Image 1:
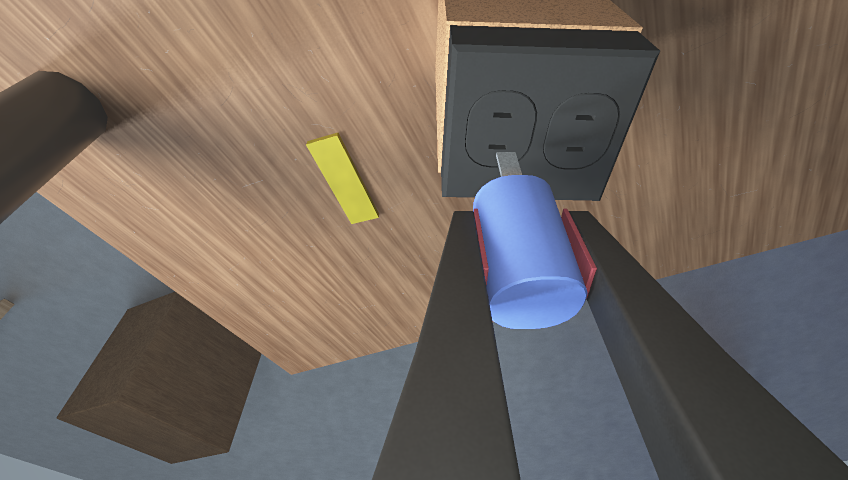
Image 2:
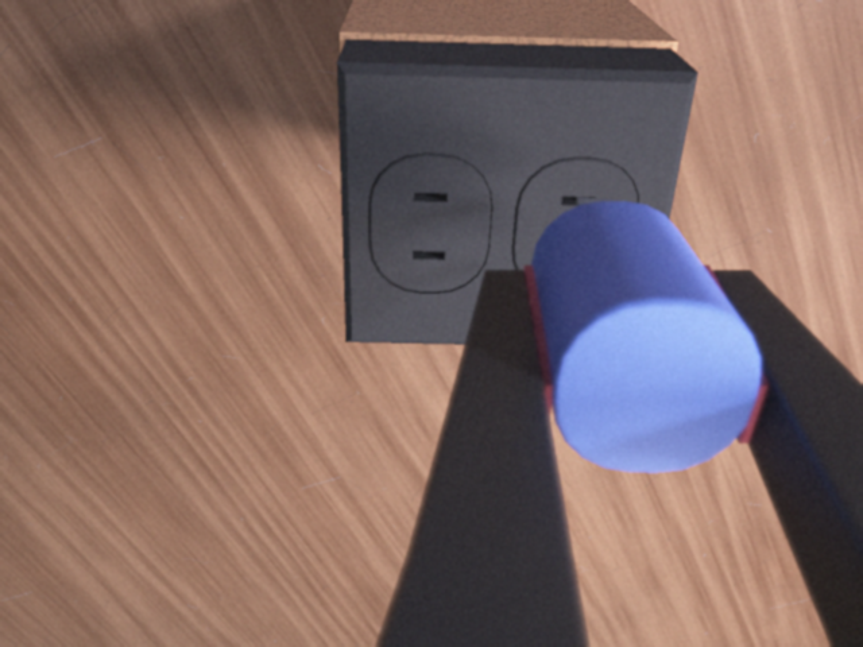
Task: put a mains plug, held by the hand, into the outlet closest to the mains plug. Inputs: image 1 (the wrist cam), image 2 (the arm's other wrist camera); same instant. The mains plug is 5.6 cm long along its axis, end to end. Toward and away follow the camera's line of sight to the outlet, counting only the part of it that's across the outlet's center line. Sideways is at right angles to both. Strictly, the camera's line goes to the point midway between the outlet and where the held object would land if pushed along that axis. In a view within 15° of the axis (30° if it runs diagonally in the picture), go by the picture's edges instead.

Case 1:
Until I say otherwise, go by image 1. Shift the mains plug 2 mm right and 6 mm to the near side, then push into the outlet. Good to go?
Not yet. Swing the mains plug's back end 6° to the near side, pivoting on its leading end. Then make that move, and push it straight in.
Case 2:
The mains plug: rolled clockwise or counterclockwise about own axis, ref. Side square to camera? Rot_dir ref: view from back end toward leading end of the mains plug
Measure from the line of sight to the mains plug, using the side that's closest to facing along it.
clockwise
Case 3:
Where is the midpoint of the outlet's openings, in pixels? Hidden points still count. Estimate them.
(500, 131)
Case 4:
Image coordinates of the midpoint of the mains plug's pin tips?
(502, 168)
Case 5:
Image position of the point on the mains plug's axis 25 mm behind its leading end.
(515, 220)
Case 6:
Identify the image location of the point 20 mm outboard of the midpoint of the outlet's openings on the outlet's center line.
(507, 162)
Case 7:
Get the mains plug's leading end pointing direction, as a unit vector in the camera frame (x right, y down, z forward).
[-0.04, -0.75, 0.66]
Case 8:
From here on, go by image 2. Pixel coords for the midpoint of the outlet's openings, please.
(574, 230)
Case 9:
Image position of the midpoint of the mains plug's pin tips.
(590, 234)
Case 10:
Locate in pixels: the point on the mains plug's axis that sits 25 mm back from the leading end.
(613, 290)
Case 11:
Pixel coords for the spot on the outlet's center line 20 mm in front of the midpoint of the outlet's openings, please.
(591, 277)
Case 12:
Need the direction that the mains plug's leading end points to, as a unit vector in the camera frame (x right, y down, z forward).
[0.04, -0.44, 0.90]
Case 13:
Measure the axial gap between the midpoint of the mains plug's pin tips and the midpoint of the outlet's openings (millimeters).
15
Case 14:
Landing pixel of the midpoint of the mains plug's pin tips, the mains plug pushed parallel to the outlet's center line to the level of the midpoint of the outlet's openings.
(578, 203)
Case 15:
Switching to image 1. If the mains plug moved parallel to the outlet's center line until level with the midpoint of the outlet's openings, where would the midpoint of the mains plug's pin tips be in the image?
(497, 145)
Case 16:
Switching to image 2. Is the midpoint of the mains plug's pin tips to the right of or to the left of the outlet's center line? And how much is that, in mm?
3 mm right
